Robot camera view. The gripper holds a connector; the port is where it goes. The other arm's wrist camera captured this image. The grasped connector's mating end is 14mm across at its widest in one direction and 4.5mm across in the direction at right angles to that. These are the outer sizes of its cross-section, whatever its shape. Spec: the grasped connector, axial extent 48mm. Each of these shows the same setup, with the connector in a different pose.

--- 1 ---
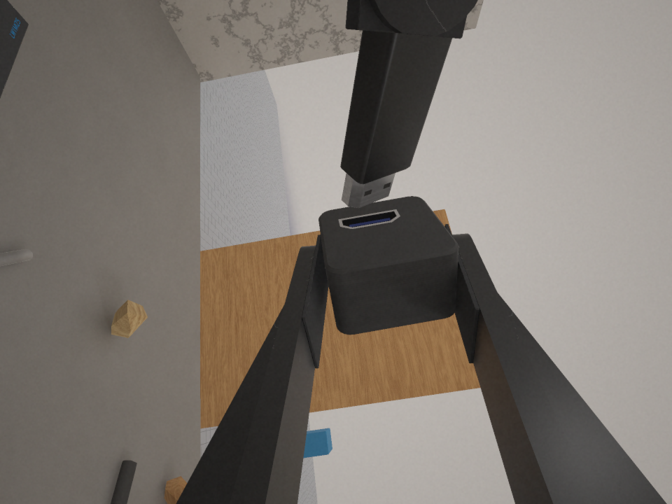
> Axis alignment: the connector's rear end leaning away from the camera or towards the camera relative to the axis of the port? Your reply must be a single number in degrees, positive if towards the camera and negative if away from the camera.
15
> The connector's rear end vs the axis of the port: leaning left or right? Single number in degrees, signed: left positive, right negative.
-16
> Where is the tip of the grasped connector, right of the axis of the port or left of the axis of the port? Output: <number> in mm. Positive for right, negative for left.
0
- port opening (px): (369, 219)
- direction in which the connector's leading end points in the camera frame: [-0.12, 0.68, 0.73]

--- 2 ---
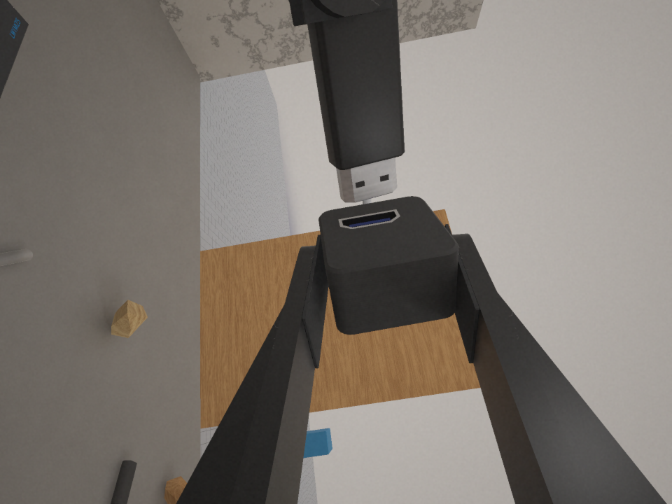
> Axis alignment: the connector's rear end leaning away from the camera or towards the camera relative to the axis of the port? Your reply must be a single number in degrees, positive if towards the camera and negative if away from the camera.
-2
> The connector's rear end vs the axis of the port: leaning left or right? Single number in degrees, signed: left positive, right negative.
0
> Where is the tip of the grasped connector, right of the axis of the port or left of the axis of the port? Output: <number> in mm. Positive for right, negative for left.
1
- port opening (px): (369, 219)
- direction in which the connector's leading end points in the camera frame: [0.15, 0.85, 0.50]

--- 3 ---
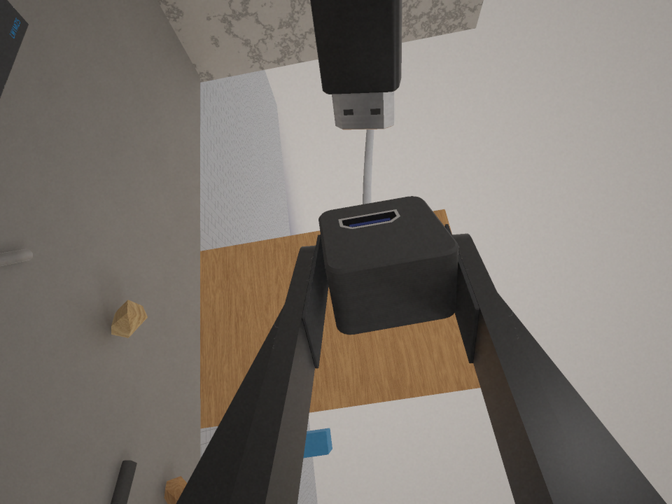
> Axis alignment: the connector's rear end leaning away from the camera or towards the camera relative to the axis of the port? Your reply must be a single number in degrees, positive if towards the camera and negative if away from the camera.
11
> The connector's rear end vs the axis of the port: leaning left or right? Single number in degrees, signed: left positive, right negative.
-2
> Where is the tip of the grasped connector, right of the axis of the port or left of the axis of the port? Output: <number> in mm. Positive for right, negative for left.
1
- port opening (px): (369, 219)
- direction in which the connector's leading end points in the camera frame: [0.12, 0.72, 0.69]

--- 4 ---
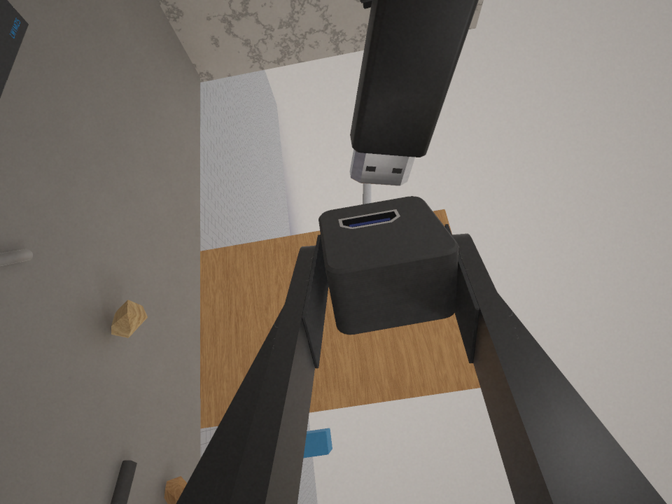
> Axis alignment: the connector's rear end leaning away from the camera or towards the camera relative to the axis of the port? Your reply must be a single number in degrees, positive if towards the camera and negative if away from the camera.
13
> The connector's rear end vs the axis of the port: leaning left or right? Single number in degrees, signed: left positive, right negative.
-16
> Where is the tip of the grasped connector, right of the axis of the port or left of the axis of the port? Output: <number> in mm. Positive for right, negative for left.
3
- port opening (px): (369, 219)
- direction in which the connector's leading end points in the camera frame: [-0.12, 0.69, 0.71]

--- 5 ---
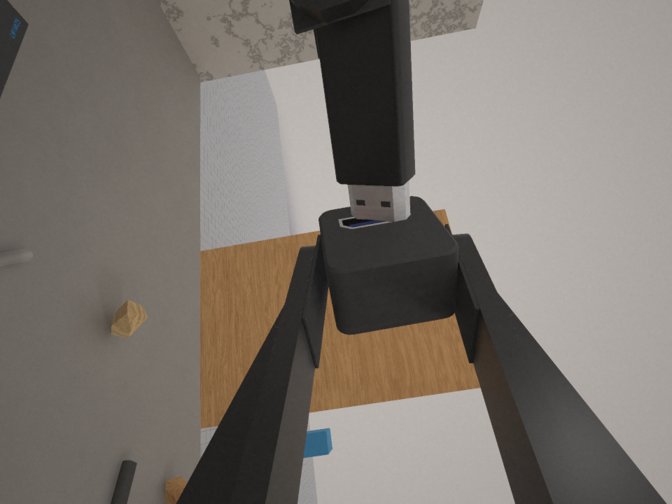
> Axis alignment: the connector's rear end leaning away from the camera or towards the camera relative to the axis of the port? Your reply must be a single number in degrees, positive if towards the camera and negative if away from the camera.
-5
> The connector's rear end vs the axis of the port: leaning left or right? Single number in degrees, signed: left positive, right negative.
0
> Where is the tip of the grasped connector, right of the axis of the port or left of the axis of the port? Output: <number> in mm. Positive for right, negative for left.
2
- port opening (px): (369, 219)
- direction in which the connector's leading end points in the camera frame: [0.14, 0.88, 0.45]

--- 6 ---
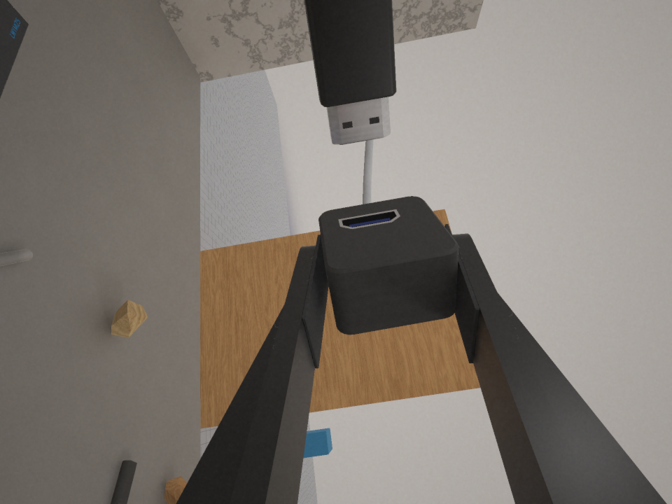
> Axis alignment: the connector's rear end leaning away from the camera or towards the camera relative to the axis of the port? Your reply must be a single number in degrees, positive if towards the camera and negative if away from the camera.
0
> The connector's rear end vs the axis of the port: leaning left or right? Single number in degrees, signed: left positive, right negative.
0
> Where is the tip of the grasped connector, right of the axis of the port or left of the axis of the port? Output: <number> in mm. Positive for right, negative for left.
0
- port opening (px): (369, 219)
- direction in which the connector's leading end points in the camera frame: [0.14, 0.84, 0.53]

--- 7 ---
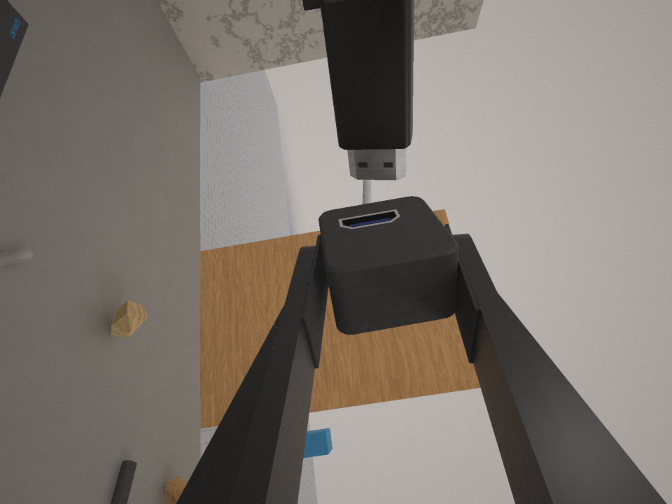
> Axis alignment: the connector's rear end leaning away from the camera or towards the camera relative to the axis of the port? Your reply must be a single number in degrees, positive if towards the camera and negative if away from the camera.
9
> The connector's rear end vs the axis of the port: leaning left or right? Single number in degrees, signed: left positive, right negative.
-1
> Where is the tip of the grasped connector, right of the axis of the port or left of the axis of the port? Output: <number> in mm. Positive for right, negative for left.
3
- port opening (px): (369, 219)
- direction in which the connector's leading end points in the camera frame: [0.13, 0.75, 0.65]

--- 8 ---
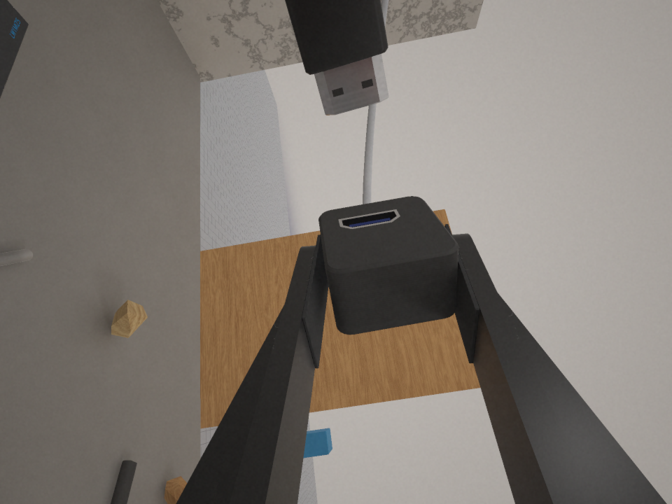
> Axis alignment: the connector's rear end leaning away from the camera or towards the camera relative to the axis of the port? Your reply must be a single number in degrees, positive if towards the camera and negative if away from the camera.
3
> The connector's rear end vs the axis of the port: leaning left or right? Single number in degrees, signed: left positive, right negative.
7
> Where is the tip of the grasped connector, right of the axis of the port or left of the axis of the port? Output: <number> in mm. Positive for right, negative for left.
0
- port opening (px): (369, 219)
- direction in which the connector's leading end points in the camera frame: [0.26, 0.79, 0.55]
